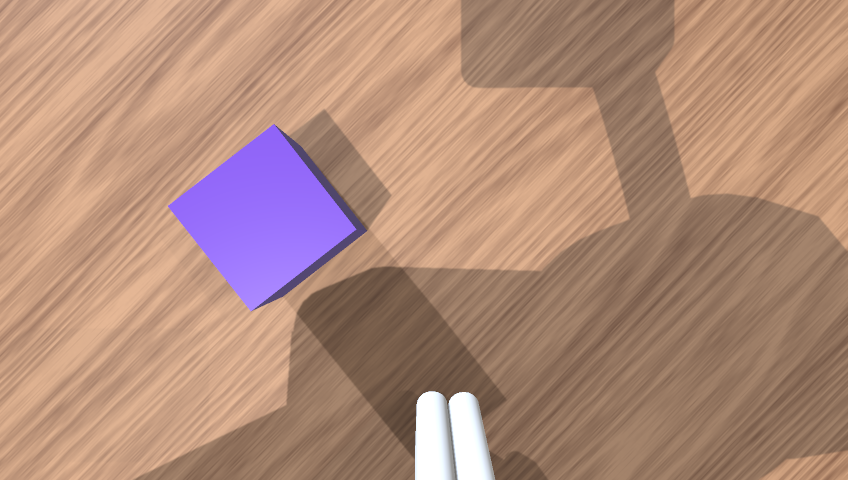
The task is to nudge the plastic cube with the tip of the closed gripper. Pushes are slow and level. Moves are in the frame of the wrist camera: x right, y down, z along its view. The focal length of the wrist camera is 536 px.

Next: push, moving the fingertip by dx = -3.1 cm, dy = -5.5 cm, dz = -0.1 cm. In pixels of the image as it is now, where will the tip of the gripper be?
(322, 207)

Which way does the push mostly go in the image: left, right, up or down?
up

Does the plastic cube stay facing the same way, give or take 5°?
No
